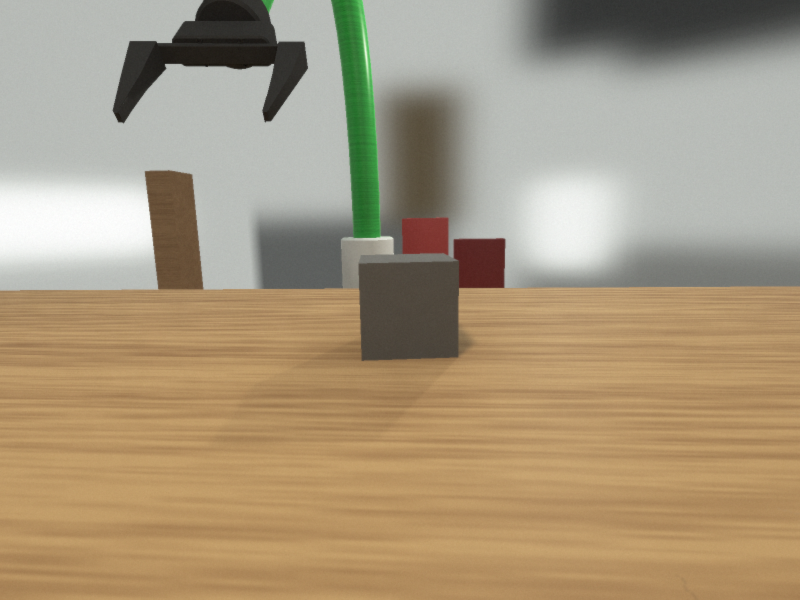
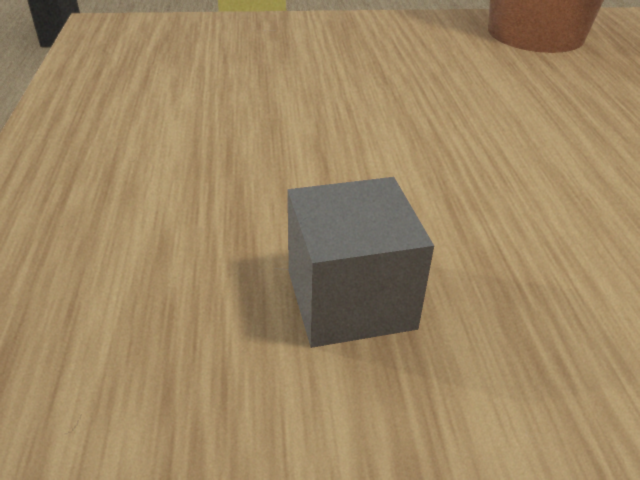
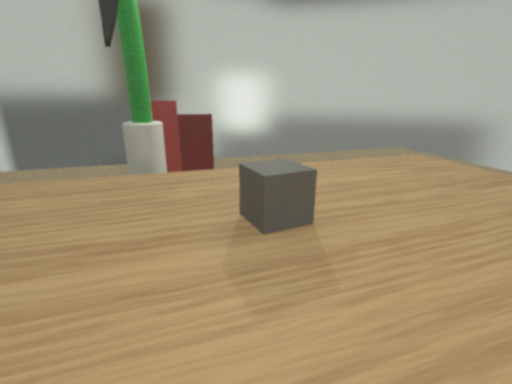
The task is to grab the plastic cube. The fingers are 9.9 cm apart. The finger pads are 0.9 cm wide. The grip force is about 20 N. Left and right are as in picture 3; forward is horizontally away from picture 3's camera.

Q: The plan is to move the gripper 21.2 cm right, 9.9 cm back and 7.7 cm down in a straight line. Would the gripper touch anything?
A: No
